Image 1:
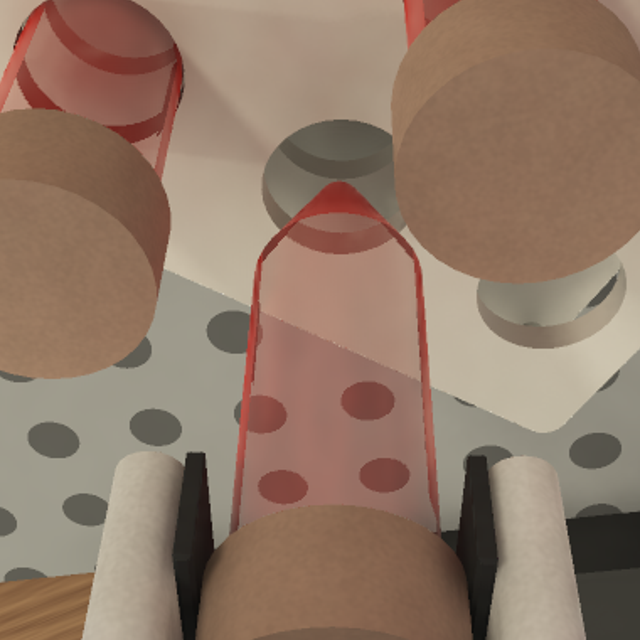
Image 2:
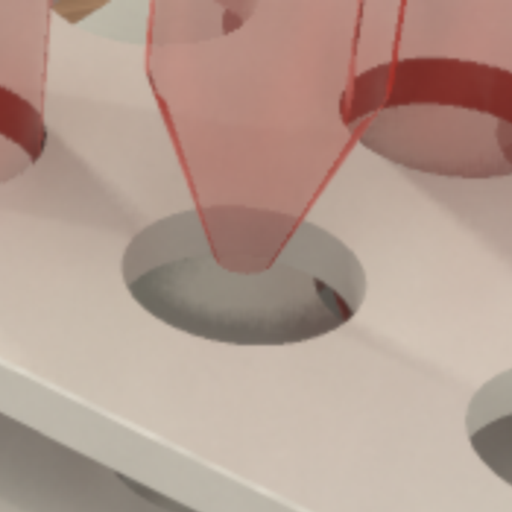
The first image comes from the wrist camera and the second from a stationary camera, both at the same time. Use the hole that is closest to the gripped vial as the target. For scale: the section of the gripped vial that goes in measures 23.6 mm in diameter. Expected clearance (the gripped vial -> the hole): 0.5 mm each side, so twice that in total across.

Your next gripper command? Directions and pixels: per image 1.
It's lined up and straight, so slide it straight in.
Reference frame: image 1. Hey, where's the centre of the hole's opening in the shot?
[340, 189]
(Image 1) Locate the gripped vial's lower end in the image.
[339, 197]
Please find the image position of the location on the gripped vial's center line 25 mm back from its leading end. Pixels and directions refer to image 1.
[338, 300]
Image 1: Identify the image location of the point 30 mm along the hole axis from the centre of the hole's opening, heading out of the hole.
[339, 313]
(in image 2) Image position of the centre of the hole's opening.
[243, 273]
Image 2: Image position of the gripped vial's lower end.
[243, 257]
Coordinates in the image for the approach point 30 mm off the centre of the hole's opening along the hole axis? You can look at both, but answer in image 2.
[279, 5]
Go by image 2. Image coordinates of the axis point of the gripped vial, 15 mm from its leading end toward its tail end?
[260, 126]
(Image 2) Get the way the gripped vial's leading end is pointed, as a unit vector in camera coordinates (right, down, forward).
[-0.03, 0.74, 0.67]
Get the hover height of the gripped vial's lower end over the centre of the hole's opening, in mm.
2.0
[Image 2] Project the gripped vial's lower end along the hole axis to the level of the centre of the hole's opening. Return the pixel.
[241, 274]
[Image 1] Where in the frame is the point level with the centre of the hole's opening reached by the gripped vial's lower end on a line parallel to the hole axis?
[339, 190]
